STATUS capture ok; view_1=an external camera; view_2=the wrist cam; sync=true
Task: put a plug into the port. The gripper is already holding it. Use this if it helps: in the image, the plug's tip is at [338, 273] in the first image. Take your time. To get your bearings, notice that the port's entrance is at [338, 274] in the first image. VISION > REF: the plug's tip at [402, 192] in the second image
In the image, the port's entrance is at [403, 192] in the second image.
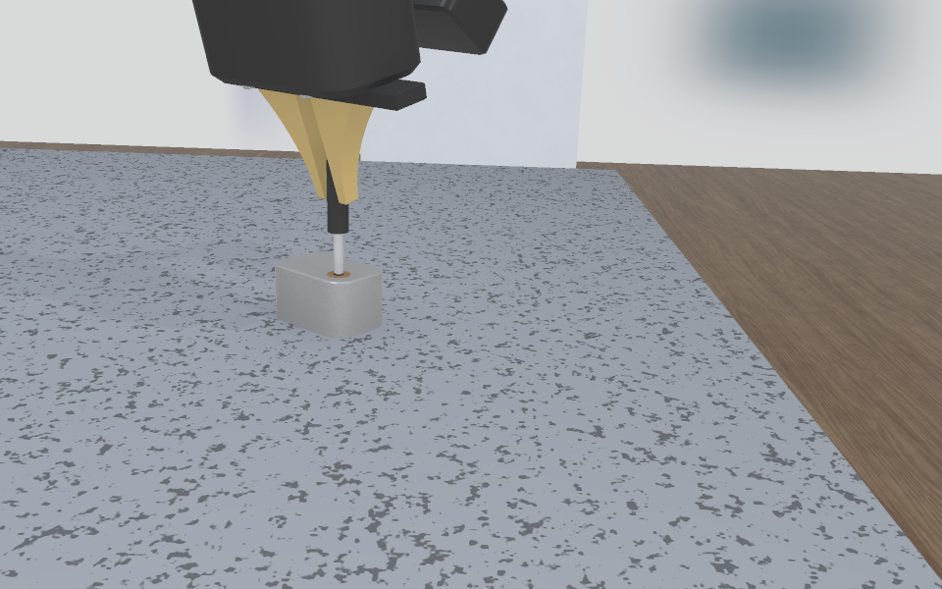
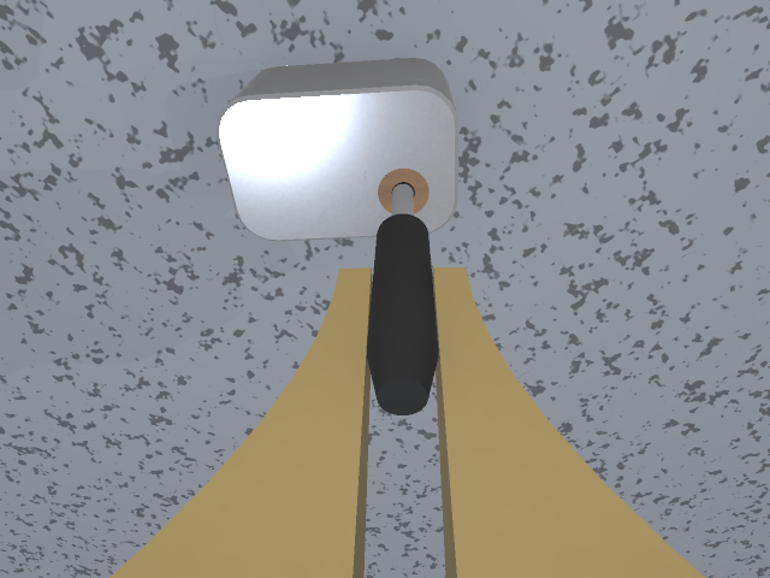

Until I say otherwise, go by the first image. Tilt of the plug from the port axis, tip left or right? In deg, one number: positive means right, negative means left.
0
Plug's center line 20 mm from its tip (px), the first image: [338, 226]
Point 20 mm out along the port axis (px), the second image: [403, 243]
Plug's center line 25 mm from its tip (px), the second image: [402, 259]
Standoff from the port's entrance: 0.1 mm
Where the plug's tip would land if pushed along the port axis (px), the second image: [402, 192]
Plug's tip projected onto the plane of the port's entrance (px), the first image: [338, 274]
